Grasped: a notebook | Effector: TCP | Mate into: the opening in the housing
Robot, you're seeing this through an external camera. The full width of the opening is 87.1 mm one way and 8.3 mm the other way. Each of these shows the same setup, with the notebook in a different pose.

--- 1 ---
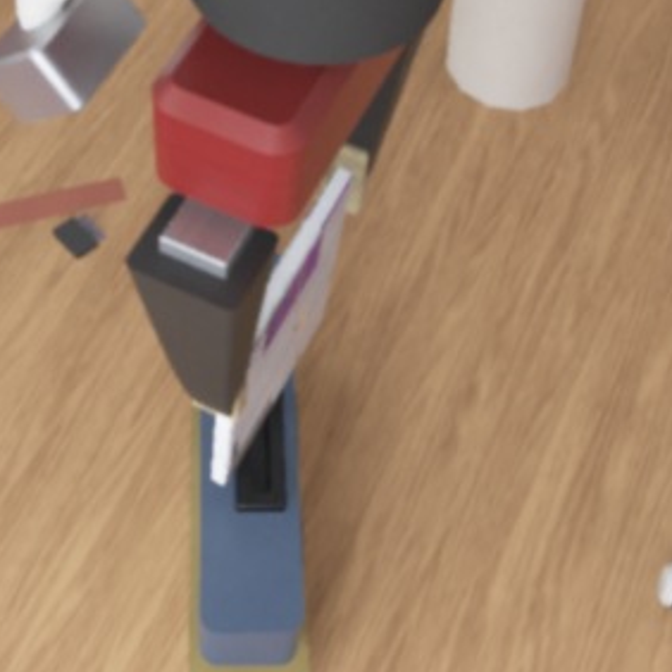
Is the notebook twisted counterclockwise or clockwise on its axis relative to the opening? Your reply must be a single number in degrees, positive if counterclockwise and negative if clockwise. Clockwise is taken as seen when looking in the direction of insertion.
-29

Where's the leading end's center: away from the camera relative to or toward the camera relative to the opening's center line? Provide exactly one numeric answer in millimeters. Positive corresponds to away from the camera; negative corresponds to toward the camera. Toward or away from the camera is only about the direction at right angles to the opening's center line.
-4.7

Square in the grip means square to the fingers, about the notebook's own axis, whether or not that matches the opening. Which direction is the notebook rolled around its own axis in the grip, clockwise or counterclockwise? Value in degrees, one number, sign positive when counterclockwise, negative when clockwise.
-1

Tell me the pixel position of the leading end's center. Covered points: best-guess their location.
(268, 393)

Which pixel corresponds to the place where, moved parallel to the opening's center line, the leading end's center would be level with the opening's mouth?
(267, 409)

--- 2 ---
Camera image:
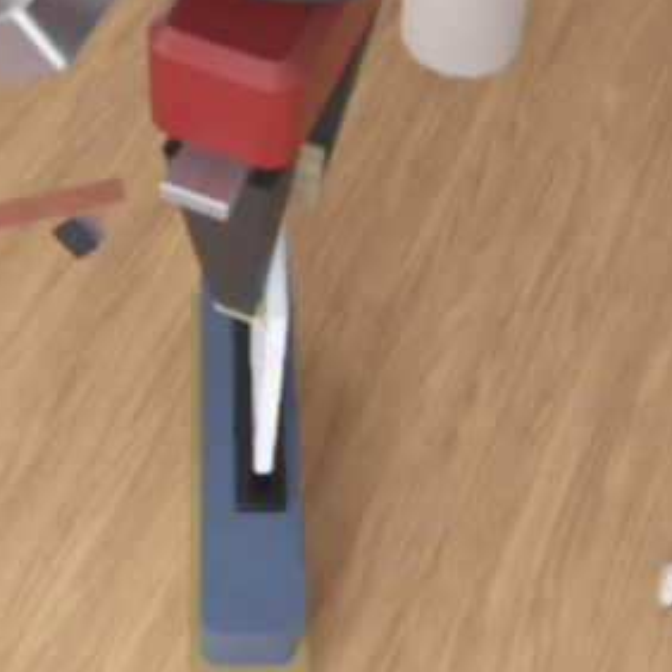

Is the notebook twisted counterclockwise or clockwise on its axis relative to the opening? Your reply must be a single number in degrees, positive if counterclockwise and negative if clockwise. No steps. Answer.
0

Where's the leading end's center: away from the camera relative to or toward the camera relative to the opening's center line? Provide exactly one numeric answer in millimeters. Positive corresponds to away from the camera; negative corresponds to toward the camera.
0.2

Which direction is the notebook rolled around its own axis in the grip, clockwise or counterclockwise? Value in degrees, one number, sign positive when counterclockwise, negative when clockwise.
24

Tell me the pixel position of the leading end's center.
(260, 376)

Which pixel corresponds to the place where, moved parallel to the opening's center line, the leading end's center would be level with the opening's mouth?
(258, 397)

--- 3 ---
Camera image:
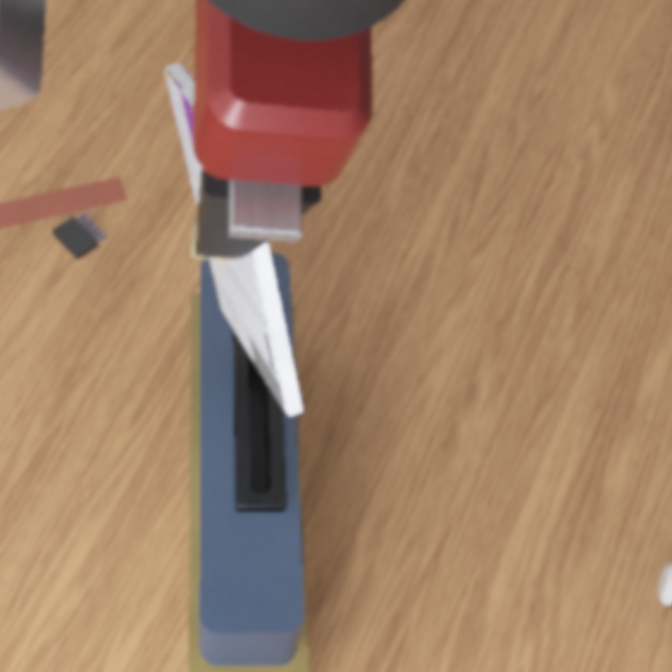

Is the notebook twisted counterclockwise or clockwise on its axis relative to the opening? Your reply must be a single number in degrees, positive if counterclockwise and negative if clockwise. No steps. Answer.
19

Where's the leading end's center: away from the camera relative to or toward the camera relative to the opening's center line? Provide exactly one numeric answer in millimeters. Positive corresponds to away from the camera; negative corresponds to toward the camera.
-2.7

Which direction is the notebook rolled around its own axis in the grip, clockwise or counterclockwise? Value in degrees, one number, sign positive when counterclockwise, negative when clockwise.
27

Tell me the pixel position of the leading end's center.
(259, 356)

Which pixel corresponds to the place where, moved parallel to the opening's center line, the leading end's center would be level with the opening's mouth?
(256, 403)

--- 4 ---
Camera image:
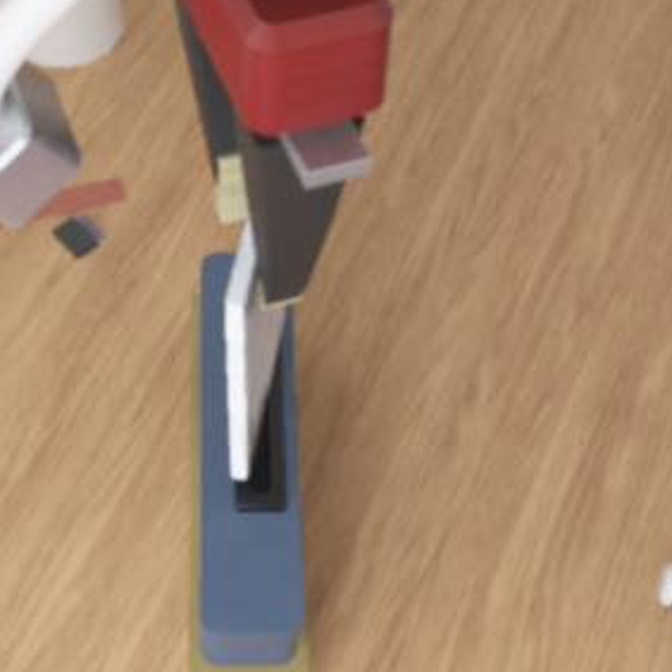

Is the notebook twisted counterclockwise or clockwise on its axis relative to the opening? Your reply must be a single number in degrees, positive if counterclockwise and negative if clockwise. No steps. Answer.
-12

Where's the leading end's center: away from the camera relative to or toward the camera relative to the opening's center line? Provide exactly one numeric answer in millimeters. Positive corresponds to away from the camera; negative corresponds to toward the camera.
0.6

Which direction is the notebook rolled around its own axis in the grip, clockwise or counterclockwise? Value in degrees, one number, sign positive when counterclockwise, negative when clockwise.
-30

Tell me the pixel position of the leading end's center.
(259, 390)

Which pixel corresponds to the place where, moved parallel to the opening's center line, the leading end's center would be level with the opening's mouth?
(258, 396)

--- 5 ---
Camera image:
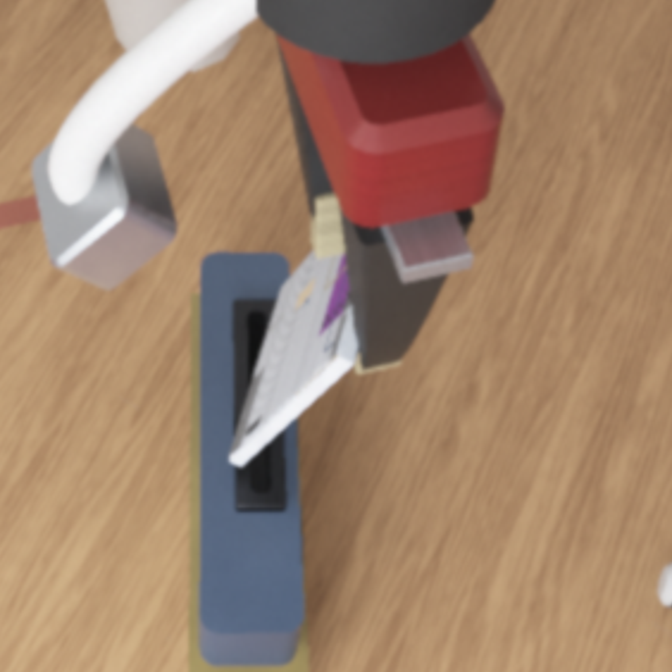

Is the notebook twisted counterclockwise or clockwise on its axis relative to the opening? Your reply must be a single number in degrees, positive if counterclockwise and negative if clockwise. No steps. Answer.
-16

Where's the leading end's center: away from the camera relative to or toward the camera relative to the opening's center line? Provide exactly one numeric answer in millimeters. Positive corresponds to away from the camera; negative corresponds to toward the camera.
7.2

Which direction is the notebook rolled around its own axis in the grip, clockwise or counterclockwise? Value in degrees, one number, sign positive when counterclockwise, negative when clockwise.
-26

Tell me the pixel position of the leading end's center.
(263, 371)

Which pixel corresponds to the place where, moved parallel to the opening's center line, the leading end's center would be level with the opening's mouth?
(262, 383)
